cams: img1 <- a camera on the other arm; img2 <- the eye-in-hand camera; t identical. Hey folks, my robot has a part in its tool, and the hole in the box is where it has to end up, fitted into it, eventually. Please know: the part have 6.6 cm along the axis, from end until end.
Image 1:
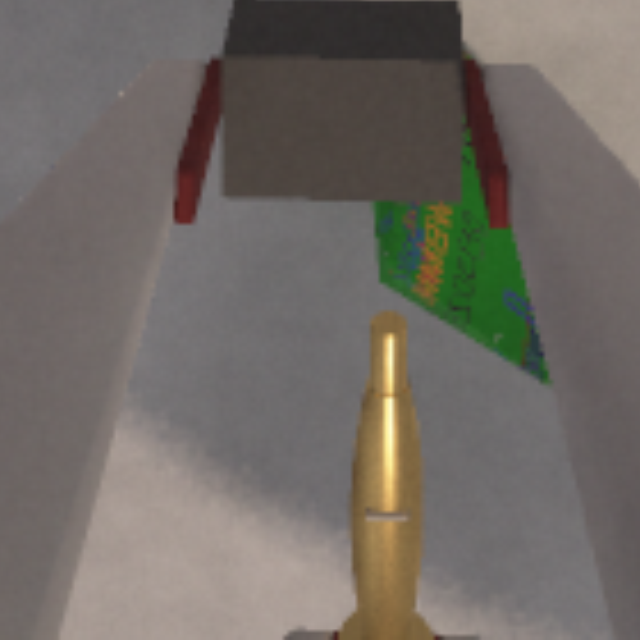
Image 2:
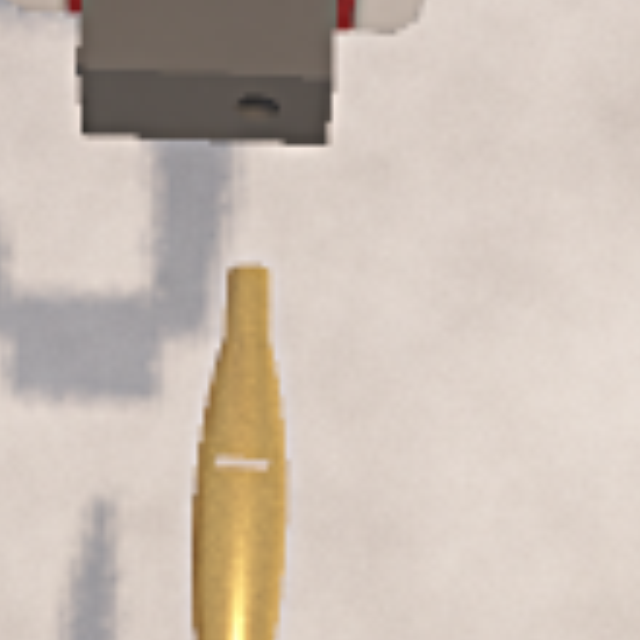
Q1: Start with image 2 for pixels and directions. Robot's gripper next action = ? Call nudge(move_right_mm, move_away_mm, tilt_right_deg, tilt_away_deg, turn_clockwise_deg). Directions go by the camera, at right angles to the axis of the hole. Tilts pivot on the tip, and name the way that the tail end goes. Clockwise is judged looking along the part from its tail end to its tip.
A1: nudge(0.0, 0.0, 0, 0, 0)
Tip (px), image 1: [388, 323]
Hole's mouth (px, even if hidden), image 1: [390, 170]
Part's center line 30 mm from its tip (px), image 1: [386, 564]
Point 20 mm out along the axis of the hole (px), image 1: [388, 338]
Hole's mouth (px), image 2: [256, 107]
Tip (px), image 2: [249, 274]
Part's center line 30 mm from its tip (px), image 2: [236, 590]
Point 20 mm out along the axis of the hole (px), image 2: [248, 292]
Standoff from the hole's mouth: 18.1 mm
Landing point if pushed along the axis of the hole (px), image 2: [256, 107]
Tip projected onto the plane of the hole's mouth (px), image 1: [390, 170]
